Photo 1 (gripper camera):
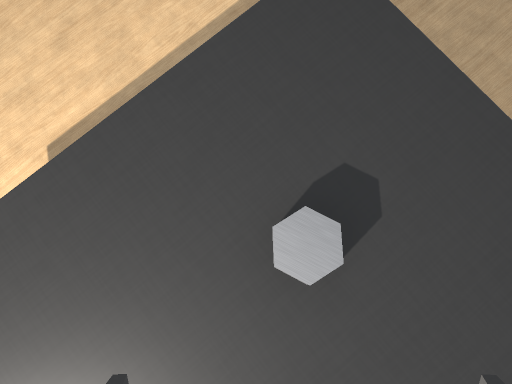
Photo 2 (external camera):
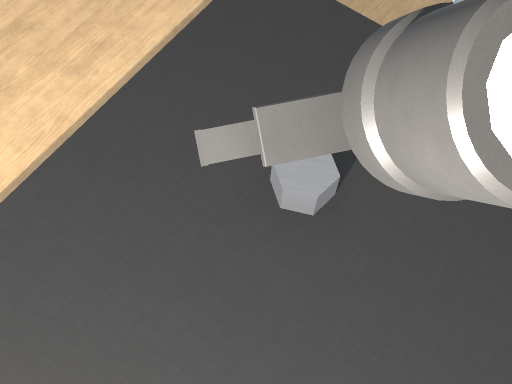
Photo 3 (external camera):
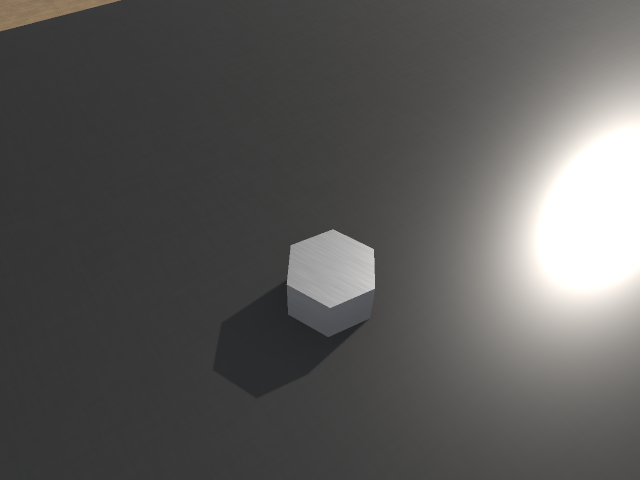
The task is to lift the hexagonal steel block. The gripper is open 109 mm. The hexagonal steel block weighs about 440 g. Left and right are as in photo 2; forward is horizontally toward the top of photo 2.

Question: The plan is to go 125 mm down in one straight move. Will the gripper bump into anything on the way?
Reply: No.
